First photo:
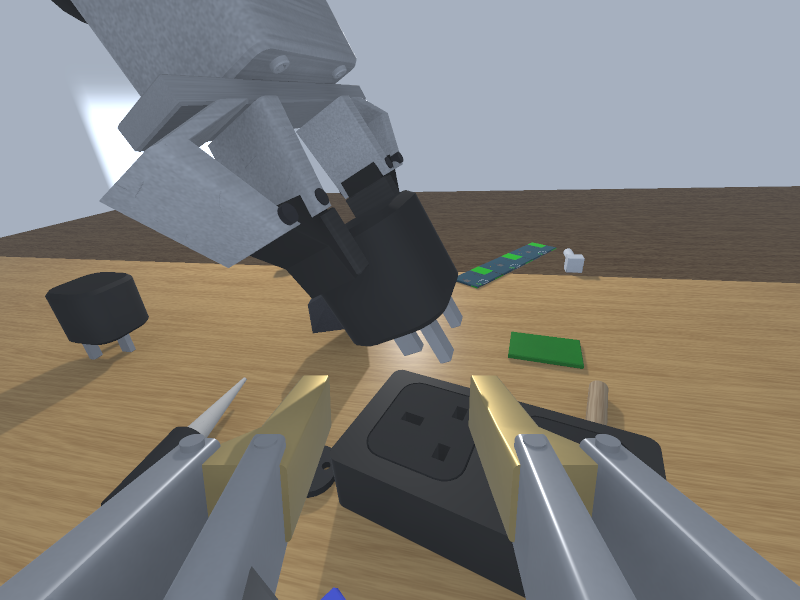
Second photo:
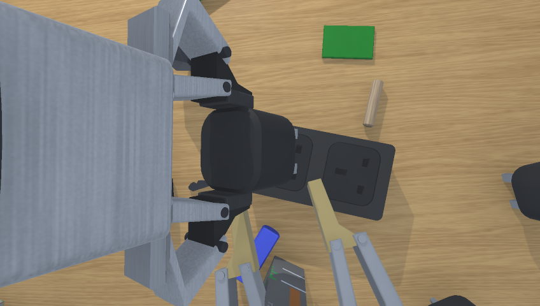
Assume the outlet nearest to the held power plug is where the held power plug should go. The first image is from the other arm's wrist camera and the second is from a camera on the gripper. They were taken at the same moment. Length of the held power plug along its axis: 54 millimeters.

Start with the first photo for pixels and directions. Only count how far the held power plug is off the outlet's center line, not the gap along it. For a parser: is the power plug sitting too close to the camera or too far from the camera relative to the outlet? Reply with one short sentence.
It is too far from the camera.
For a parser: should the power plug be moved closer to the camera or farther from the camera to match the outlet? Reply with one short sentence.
It should be moved closer to the camera.
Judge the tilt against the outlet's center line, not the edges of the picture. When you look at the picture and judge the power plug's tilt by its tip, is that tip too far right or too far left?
The tip is too far right.
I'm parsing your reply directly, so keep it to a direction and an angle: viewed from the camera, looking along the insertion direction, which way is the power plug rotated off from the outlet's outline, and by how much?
counterclockwise 10°
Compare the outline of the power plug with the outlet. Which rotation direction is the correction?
Clockwise
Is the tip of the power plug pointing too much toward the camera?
Yes
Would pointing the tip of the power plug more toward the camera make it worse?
Yes
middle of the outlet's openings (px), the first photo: (429, 424)
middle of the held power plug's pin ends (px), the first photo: (431, 346)
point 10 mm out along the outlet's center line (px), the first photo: (428, 405)
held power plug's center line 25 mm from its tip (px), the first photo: (398, 292)
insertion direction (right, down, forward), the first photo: [0.05, 0.90, 0.44]
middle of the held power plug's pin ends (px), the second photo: (282, 150)
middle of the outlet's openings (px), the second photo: (284, 159)
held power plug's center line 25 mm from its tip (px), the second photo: (260, 150)
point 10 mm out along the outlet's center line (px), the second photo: (283, 159)
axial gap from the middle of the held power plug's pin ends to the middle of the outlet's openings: 35 mm
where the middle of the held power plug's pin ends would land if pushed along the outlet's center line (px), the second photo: (284, 153)
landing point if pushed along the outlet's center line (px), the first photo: (432, 414)
